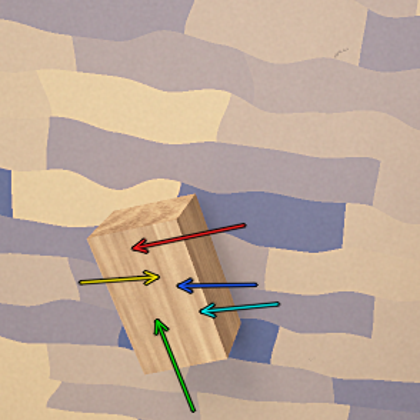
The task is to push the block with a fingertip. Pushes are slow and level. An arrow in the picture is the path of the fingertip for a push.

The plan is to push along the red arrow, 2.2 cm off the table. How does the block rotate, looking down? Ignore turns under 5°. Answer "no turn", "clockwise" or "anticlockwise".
anticlockwise
